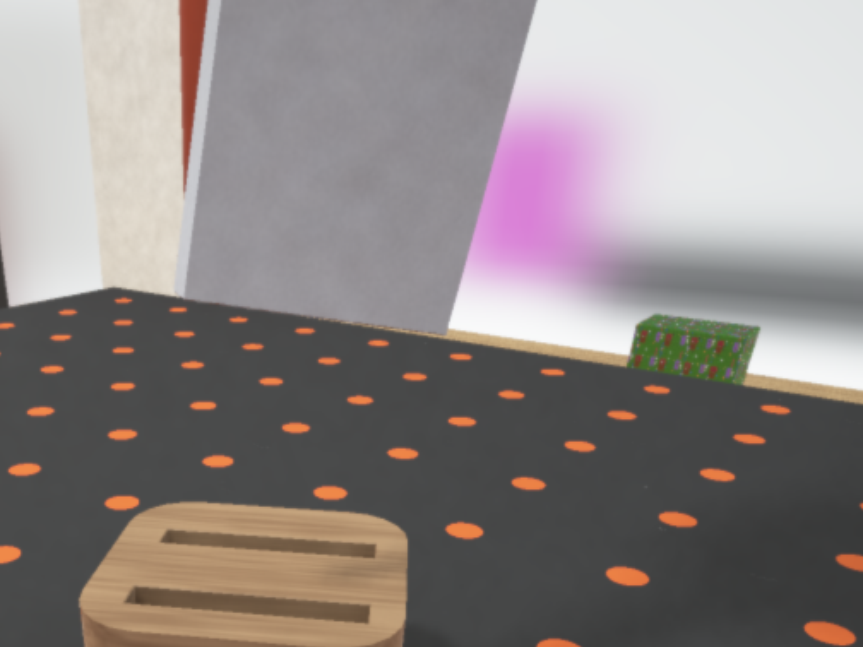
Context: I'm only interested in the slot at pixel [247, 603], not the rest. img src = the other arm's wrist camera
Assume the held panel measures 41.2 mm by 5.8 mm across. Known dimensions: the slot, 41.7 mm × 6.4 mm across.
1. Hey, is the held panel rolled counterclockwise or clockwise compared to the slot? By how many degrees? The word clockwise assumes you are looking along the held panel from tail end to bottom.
Counterclockwise, 27°

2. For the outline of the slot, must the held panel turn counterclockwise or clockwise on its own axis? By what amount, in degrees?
Clockwise, 27°

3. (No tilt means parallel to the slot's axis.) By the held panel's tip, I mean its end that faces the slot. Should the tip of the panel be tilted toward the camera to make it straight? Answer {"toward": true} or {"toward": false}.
{"toward": false}

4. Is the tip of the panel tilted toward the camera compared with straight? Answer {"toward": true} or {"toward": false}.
{"toward": true}

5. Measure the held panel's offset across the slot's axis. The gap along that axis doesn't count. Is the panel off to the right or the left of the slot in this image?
The right

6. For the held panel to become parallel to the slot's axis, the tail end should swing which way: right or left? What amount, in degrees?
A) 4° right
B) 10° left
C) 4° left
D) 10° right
B

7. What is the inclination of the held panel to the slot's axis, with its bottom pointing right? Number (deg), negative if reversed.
-10

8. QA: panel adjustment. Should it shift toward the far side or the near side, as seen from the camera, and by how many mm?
Near side, 4 mm

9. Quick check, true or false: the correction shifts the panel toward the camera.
True
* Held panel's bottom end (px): (315, 315)
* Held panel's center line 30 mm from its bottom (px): (363, 69)
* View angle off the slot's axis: 61°
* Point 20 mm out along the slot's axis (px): (247, 493)

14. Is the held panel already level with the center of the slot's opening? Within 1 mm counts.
No
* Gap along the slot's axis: 46 mm
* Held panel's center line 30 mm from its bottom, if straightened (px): (325, 64)
